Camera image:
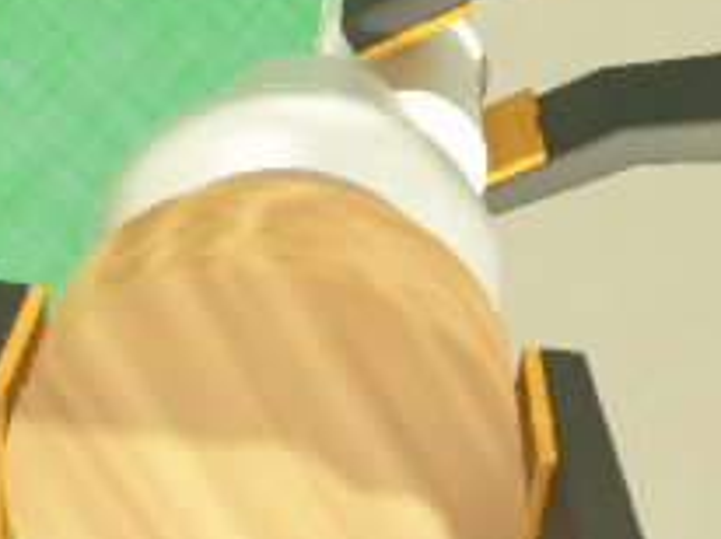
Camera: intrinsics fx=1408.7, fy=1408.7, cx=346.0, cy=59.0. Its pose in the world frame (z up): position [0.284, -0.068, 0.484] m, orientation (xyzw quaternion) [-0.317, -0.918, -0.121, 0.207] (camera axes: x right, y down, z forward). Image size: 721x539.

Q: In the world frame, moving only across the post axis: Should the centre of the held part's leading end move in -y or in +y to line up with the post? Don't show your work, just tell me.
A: +y
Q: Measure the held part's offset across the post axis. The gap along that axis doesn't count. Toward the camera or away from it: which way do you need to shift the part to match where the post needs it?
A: Away
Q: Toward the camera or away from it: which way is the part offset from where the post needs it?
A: Toward
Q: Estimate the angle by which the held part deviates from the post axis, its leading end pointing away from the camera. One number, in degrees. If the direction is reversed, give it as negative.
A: 0
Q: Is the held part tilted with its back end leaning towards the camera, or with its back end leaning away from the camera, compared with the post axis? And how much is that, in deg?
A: 0 degrees
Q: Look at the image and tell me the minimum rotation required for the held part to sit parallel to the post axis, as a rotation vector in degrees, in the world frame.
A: [0, 0, 0]
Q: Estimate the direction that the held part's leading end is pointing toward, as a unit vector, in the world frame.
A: [-0.55, 0.04, -0.84]
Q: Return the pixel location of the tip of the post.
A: [401, 167]
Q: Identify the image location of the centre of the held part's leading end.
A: [306, 156]
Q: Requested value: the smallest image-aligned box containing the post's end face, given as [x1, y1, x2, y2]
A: [317, 90, 486, 241]
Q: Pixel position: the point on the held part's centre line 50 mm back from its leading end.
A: [278, 381]
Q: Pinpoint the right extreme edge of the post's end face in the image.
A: [486, 172]
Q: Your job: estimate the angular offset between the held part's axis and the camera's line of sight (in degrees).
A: 27 degrees
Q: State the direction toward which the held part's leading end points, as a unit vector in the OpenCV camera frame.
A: [0.03, -0.39, 0.92]
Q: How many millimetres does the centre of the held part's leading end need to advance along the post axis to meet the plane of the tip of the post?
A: 1.1 mm
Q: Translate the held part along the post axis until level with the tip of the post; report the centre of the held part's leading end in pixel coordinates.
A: [307, 153]
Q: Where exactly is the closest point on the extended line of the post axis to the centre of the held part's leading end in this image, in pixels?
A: [401, 171]
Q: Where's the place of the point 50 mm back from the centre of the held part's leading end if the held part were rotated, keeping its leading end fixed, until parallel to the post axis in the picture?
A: [278, 381]
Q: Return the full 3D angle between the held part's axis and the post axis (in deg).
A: 0 degrees
